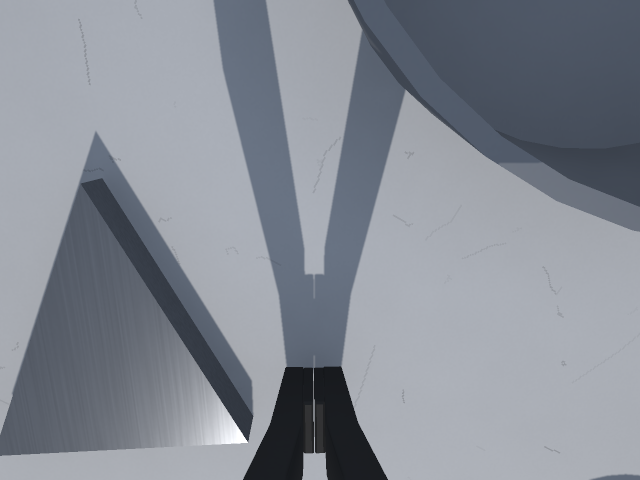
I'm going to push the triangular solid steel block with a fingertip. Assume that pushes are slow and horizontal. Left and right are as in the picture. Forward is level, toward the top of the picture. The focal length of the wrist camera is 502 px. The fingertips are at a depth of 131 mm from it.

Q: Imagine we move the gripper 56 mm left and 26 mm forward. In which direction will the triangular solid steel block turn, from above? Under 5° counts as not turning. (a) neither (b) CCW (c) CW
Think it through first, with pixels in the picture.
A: The push goes from (313, 390) to (84, 295).
In the picture, it goes mostly left.
The center of mass is at (117, 357).
The push's line passes above the center of mass.
Pushing left, above the center of mass, turns it counterclockwise.
Answer: b
